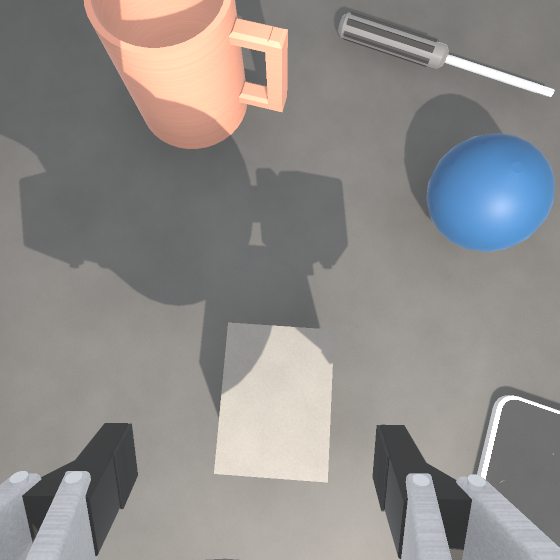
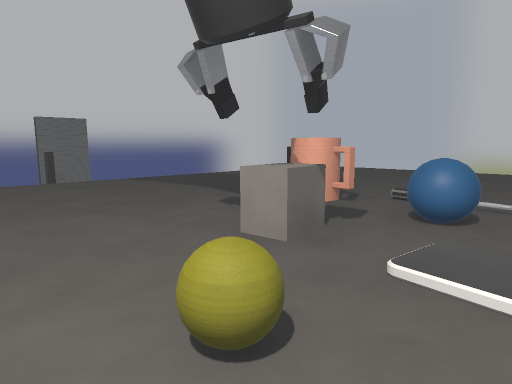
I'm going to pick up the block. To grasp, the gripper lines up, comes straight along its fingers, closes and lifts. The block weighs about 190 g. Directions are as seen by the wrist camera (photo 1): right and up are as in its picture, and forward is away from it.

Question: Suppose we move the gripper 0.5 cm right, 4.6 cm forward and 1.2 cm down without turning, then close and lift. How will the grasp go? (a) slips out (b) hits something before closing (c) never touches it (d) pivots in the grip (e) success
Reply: e
